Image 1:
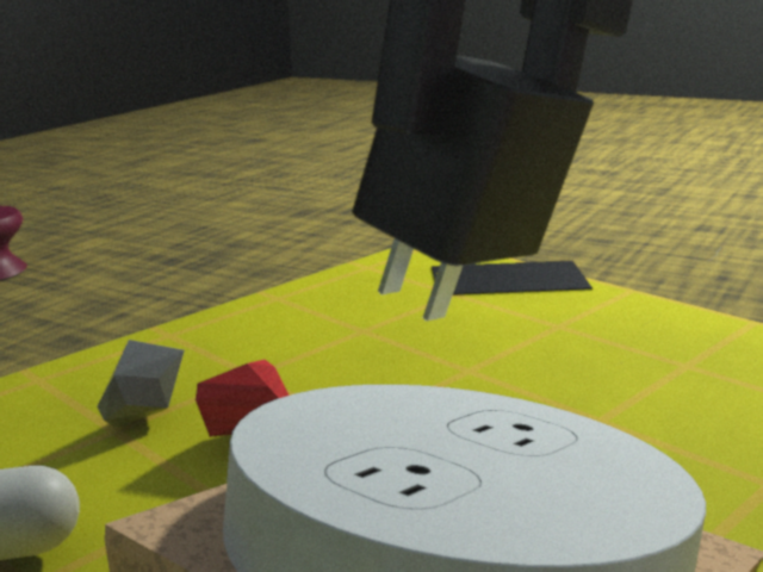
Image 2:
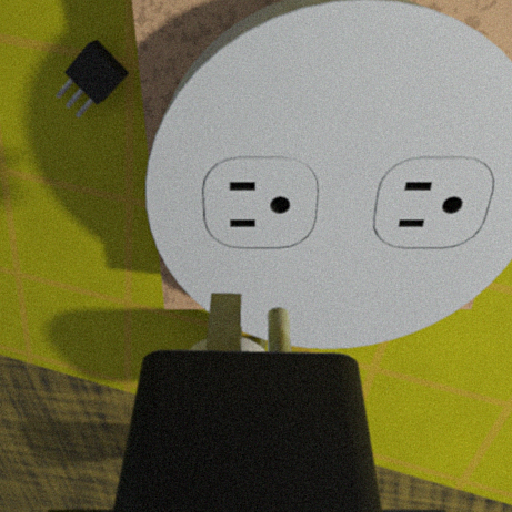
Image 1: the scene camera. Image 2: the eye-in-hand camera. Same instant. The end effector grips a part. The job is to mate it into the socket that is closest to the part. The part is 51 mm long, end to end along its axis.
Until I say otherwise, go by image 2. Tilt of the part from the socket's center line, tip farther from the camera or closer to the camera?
closer
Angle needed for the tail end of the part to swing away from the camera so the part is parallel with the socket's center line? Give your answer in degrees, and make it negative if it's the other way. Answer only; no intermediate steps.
-14
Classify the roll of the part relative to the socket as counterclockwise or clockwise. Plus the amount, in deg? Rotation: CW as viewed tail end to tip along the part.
0°
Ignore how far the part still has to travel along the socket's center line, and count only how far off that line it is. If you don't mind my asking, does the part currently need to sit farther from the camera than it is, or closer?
closer
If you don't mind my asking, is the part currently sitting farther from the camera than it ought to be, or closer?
farther
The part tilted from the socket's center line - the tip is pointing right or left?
right
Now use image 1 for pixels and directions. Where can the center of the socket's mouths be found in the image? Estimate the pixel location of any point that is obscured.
(403, 475)
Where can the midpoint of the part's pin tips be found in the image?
(424, 302)
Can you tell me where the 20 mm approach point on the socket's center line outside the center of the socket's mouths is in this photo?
(413, 392)
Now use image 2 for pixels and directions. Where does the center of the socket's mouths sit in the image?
(260, 205)
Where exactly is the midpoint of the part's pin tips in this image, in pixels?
(251, 311)
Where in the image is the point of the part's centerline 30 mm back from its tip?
(248, 467)
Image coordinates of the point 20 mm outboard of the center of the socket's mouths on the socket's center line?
(261, 245)
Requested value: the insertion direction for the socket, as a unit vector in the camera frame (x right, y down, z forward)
[0.00, -0.46, 0.89]
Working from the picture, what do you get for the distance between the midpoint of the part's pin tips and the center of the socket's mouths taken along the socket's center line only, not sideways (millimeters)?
41.4 mm
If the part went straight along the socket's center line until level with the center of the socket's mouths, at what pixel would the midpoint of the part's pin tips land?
(250, 211)
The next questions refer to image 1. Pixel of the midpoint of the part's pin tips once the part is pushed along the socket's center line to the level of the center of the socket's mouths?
(403, 481)
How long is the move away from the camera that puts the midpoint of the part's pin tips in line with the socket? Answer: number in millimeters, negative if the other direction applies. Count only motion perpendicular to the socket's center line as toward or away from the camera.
3.6
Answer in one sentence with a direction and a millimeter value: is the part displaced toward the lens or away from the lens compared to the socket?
It is displaced 3.6 mm toward the lens.
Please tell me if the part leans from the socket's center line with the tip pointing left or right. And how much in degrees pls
left, 11°
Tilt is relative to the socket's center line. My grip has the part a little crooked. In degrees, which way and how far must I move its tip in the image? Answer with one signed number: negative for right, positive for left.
-11°
